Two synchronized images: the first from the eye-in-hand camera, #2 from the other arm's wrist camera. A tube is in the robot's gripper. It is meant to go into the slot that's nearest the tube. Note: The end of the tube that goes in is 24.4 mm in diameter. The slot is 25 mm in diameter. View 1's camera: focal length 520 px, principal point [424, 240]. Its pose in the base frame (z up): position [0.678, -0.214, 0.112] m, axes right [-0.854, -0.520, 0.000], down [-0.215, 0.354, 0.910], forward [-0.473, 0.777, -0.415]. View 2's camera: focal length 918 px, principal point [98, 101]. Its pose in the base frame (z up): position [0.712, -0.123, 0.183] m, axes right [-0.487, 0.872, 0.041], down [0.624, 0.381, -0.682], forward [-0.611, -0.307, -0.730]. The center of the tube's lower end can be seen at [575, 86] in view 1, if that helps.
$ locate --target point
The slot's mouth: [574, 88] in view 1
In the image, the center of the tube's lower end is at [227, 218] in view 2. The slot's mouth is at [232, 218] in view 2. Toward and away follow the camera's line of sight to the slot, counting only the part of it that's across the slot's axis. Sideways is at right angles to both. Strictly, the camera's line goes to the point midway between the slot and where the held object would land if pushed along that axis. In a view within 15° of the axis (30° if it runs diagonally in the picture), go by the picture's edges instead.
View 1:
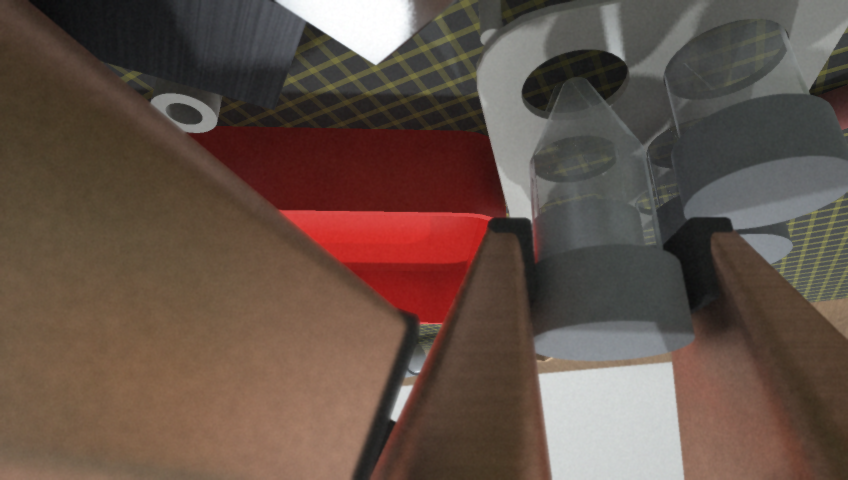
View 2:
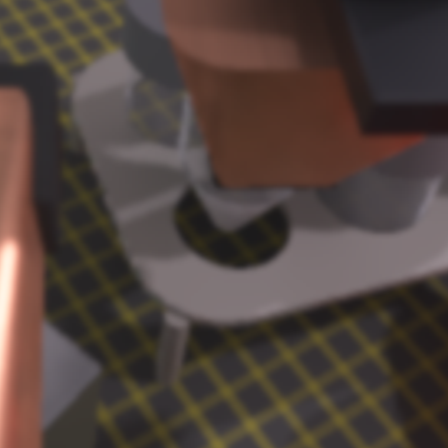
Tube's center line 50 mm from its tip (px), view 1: [600, 284]
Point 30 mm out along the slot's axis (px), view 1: [590, 198]
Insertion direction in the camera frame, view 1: [0.00, -0.91, 0.41]
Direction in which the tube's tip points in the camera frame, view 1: [0.03, -0.90, 0.43]
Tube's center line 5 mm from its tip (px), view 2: [230, 204]
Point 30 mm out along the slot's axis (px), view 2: [256, 123]
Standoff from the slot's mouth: 0 mm
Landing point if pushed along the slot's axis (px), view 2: [227, 218]
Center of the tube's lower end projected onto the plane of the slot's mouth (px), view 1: [575, 85]
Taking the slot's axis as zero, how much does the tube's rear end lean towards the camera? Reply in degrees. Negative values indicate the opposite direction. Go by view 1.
1.3
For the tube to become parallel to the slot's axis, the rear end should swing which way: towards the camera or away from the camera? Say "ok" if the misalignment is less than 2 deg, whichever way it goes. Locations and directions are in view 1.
ok
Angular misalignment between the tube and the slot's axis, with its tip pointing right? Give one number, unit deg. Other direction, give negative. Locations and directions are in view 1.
1.1
